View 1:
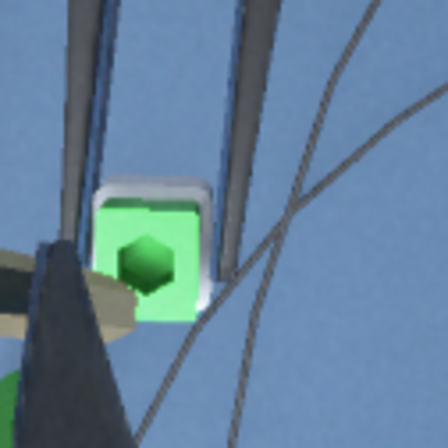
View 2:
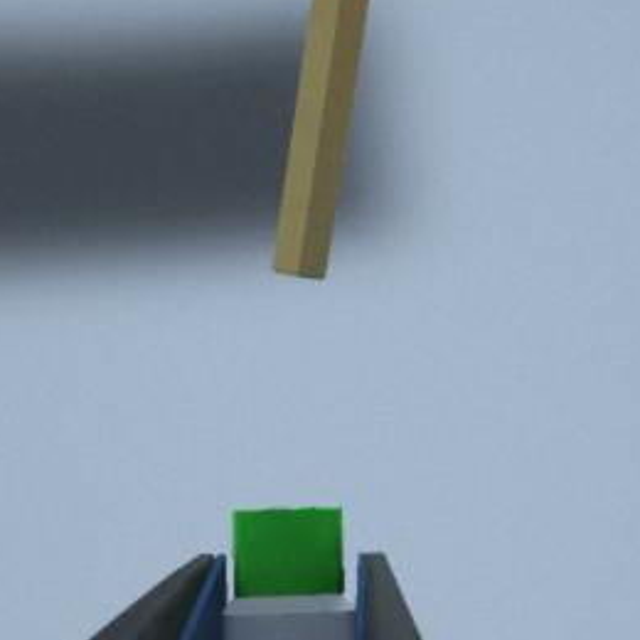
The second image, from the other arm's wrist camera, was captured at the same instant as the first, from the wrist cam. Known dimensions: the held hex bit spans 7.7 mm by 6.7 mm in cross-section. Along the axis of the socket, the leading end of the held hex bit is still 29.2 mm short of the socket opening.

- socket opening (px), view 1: [146, 265]
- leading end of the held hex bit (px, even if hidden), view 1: [109, 309]
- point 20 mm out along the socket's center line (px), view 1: [135, 298]
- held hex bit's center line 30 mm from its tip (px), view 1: [26, 296]
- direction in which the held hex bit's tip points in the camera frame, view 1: [0.28, 0.20, 0.94]
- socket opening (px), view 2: [287, 508]
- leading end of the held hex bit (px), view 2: [298, 275]
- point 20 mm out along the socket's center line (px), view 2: [283, 349]
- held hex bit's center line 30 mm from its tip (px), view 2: [336, 27]
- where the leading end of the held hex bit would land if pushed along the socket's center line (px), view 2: [305, 508]
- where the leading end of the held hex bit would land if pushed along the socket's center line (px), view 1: [128, 259]
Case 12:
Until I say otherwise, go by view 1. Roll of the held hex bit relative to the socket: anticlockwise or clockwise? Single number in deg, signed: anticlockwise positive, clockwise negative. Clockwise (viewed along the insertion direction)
-2
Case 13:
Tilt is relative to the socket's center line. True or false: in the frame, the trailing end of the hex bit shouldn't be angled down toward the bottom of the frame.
False
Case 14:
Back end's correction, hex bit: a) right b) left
a
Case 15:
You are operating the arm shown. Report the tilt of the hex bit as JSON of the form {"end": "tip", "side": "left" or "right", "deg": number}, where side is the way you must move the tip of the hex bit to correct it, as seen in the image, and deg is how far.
{"end": "tip", "side": "left", "deg": 10}
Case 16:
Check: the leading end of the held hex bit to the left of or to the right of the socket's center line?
left
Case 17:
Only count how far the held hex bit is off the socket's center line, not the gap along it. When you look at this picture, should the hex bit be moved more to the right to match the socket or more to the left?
right
